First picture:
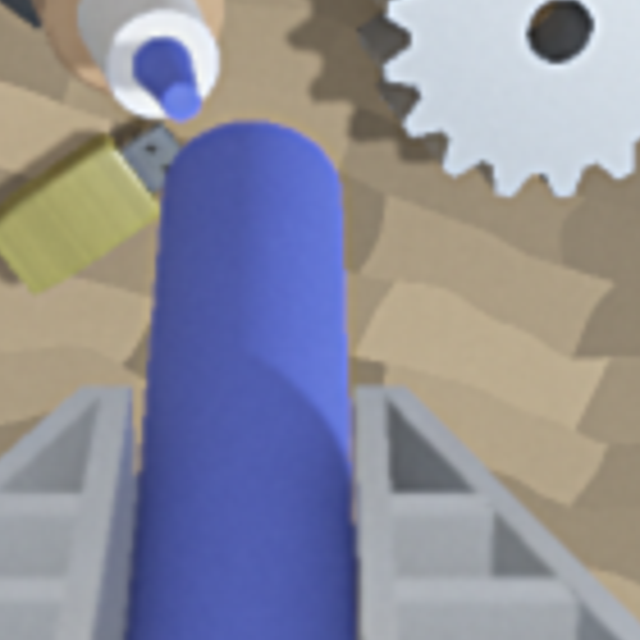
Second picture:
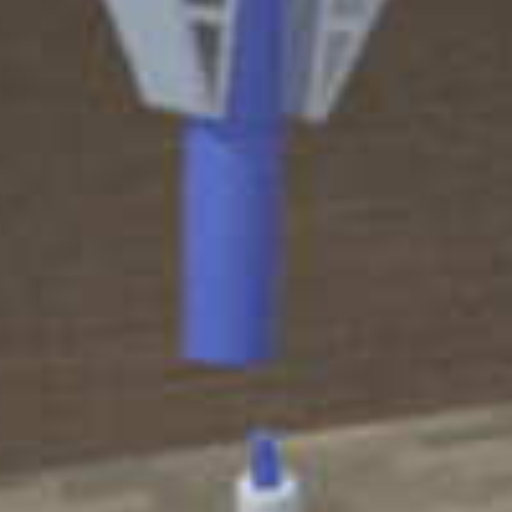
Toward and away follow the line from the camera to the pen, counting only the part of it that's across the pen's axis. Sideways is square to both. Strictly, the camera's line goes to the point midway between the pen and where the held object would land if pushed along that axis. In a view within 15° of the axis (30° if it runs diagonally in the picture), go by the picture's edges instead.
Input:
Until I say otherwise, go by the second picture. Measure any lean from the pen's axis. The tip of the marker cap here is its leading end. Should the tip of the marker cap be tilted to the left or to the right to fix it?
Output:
The tip should be tilted to the right.

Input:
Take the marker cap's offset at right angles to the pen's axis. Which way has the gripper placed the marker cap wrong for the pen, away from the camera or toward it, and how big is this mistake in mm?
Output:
Away from the camera, 0.9 mm.

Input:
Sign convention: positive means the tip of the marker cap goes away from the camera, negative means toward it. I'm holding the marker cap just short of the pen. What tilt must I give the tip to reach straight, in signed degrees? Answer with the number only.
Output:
14

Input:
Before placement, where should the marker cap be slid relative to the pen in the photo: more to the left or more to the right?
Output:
It should be slid more to the right.
